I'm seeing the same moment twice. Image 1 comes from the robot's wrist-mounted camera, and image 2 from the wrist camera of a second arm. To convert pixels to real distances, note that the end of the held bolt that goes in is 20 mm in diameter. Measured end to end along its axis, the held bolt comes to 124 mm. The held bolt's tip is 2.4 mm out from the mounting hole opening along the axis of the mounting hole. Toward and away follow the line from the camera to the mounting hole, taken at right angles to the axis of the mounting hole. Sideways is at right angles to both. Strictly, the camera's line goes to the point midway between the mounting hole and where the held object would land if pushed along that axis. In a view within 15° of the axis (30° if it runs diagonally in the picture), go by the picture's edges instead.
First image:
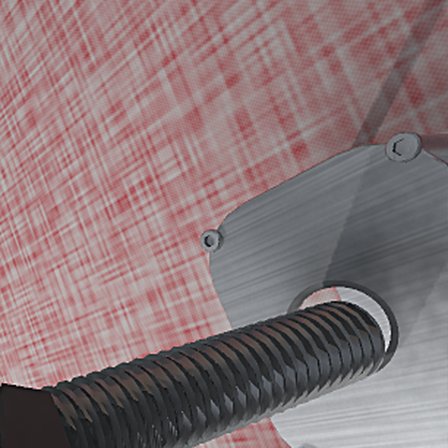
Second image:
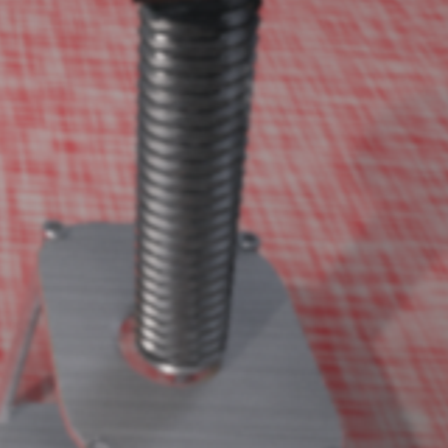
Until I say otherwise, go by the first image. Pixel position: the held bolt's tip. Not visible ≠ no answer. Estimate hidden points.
[344, 339]
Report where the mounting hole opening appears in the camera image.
[337, 330]
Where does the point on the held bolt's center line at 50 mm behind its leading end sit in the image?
[182, 395]
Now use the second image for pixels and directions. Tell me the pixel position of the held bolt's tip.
[179, 343]
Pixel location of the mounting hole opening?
[167, 342]
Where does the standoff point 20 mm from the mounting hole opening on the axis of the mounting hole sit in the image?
[195, 278]
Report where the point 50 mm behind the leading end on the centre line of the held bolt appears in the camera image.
[190, 155]
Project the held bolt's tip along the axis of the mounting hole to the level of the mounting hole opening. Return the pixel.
[176, 350]
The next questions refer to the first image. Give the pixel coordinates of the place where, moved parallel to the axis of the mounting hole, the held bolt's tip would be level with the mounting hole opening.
[348, 337]
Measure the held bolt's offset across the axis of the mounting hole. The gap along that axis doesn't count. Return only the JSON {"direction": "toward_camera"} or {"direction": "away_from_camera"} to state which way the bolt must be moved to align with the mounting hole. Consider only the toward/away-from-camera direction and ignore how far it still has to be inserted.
{"direction": "away_from_camera"}
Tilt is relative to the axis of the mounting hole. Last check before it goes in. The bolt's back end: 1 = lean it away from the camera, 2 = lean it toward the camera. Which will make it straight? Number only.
2
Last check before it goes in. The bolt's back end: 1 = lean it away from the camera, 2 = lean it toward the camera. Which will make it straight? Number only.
2
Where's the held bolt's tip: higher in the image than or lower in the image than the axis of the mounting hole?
lower
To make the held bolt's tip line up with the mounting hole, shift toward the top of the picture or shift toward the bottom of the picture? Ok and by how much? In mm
up, 3 mm
